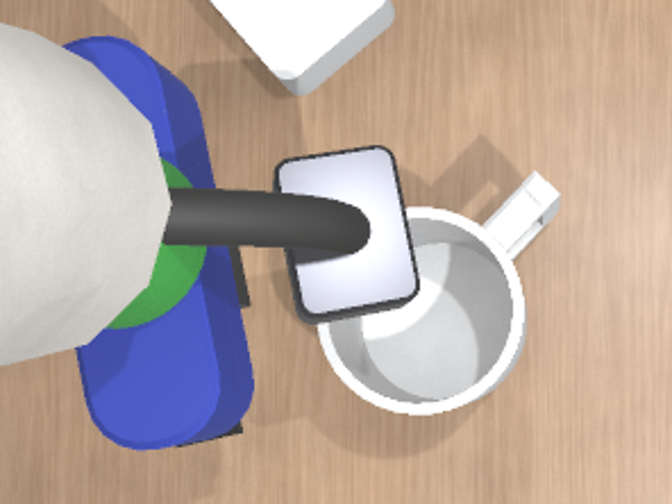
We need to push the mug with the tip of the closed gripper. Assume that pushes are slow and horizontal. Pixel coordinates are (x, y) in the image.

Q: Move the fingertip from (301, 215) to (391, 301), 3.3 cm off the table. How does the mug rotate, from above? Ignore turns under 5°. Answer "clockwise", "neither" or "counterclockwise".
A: counterclockwise
